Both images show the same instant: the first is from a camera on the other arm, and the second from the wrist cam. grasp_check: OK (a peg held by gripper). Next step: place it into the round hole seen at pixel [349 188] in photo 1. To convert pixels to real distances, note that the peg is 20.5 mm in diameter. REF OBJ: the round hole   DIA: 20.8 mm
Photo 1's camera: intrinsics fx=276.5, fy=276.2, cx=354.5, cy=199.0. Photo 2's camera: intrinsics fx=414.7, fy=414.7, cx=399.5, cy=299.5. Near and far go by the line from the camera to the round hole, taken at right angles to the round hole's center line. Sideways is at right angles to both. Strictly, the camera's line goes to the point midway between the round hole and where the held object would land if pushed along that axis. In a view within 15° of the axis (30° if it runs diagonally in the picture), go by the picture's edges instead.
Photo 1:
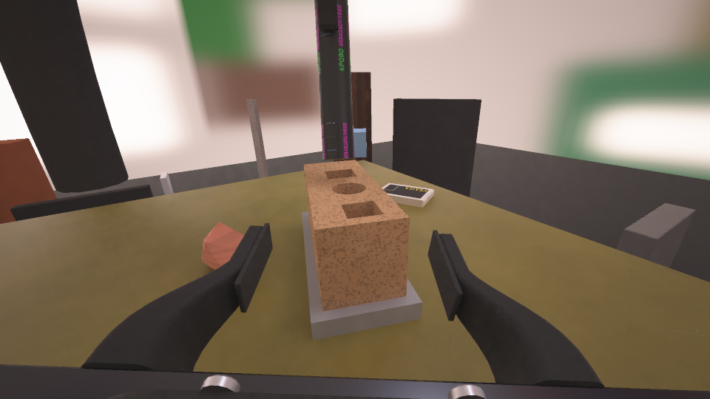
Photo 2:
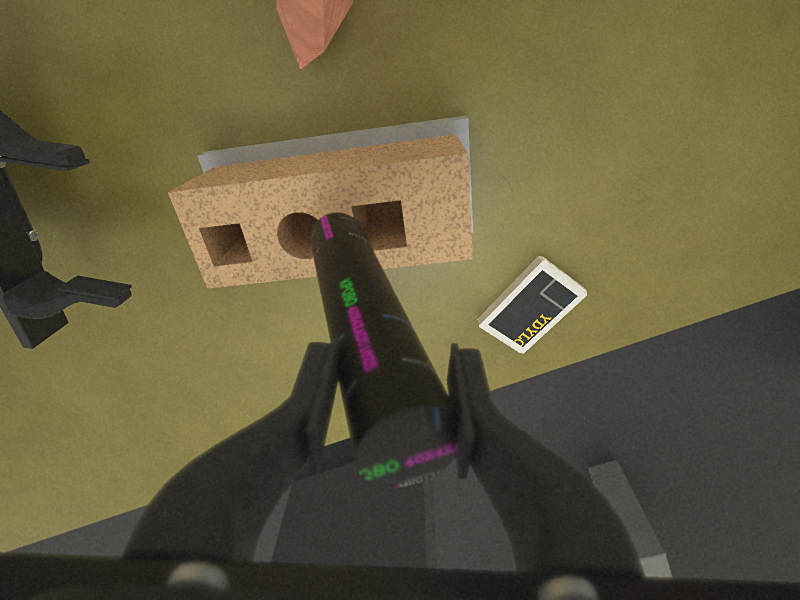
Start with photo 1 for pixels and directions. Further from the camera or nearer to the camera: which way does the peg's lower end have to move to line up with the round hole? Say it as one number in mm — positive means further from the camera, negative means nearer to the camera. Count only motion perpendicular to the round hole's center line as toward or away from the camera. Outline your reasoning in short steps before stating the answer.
Photo 1: tip at x=338, y=159, round hole at x=349, y=188
Photo 2: tip at x=337, y=238, round hole at x=301, y=236
Let g be the gap along the axis, d the offset away from photo 1's camera, and s the offset to the right in photo 1
s ≈ -5.3 mm
In photo 1 it looks 19.1 mm out along the axis: 0.94 g + 0.33 d + 0.01 s = 19.1
In photo 2 it looks 11.5 mm across the axis (right is positive): 0.84 d + 0.54 s = 11.5
Solving: g = 14.4 mm, d = 17.1 mm
Answer: -17.1
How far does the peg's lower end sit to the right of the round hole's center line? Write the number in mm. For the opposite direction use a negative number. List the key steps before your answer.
Tip at x=338, y=159, round hole at x=349, y=188
Gap along the axis ≈ 14.3 mm
Pushed straight in, it lands at x=340, y=180
Its miss has a component of 8.4 px to the left
Scale that way ≈ 1.57 px/mm
Offset = 8.4 / 1.57 = 5.4 mm
Answer: -5.4
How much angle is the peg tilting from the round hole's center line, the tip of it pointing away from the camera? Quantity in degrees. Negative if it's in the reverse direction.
-16
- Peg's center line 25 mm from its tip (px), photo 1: x=336, y=119
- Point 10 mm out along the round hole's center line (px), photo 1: x=348, y=172
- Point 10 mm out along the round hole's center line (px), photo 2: x=296, y=245
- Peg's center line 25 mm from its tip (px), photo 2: x=347, y=266
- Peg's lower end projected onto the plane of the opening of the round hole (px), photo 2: x=342, y=225
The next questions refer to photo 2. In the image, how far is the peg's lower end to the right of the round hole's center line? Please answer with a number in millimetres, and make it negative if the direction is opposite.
12.6
